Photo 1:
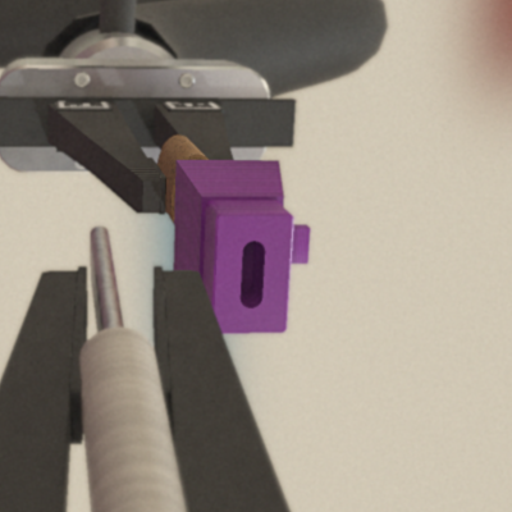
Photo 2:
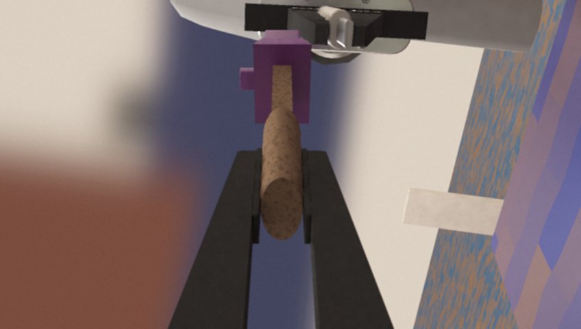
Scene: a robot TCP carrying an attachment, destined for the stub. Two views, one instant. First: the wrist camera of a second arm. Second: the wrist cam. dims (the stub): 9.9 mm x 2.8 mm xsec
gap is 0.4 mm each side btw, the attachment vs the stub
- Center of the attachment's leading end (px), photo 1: [252, 274]
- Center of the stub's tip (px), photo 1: [99, 256]
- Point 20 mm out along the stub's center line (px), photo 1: [90, 191]
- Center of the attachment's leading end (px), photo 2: [282, 56]
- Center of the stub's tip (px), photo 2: [348, 34]
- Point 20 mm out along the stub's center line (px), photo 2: [356, 38]
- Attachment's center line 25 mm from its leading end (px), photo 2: [282, 86]
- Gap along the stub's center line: 6.0 mm
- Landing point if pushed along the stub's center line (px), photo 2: [282, 54]
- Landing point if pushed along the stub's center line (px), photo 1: [260, 296]
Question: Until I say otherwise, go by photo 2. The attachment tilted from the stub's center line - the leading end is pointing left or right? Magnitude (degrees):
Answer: Right, 1°
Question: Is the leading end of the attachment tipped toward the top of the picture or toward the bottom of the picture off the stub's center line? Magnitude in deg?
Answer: Up, 16°
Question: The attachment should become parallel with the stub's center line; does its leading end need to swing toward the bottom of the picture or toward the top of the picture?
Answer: Down
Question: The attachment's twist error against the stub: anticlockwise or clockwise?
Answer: The twist error is anticlockwise.
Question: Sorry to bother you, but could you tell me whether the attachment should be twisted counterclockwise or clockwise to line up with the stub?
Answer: Clockwise
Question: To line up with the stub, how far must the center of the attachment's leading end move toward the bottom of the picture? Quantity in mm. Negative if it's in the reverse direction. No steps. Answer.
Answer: -7.0
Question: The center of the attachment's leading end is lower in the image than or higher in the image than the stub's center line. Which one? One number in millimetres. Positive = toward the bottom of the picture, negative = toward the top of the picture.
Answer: 7.0
